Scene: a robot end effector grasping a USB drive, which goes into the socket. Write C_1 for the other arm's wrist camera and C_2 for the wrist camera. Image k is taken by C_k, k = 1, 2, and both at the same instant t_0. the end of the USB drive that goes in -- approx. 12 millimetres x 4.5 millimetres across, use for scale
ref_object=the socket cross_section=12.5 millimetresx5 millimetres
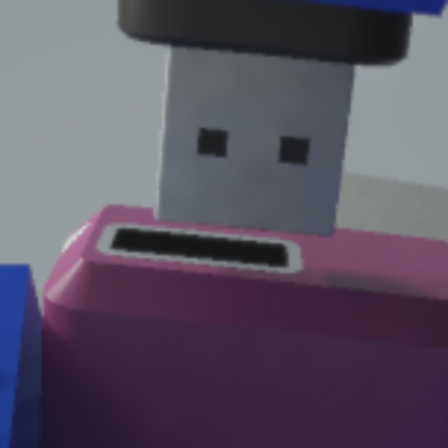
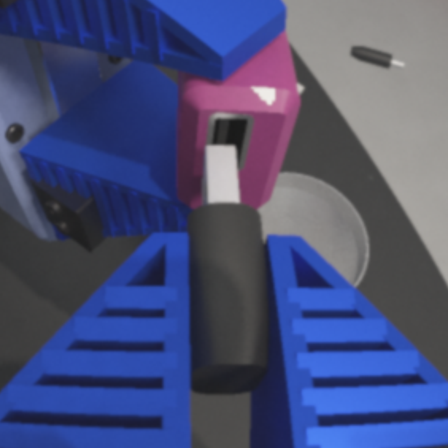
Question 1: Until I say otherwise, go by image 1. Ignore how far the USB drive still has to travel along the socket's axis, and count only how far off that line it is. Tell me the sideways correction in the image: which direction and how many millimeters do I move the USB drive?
Left, 3 mm
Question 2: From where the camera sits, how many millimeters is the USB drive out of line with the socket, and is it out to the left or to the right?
3 mm, to the right
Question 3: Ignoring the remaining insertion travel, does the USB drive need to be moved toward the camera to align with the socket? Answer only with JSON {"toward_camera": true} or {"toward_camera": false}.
{"toward_camera": false}
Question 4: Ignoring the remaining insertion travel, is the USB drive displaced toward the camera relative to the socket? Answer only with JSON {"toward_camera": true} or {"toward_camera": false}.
{"toward_camera": true}
